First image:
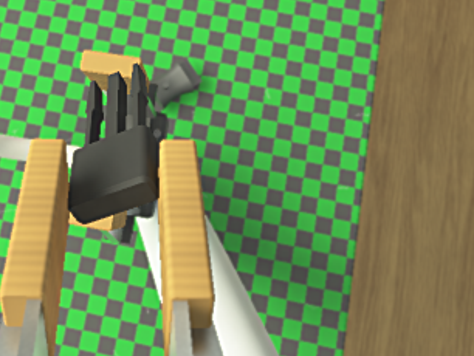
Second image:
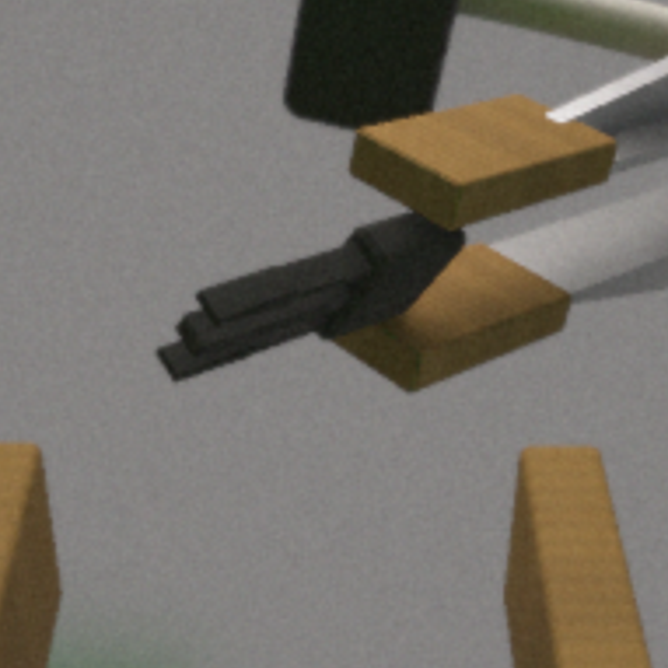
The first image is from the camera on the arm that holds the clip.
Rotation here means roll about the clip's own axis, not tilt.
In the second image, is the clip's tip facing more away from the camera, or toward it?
toward

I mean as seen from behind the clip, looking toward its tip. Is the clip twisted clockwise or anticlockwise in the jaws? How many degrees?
anticlockwise, 26 deg

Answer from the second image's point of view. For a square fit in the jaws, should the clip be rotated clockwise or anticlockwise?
anticlockwise

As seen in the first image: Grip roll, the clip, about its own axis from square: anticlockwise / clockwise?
anticlockwise
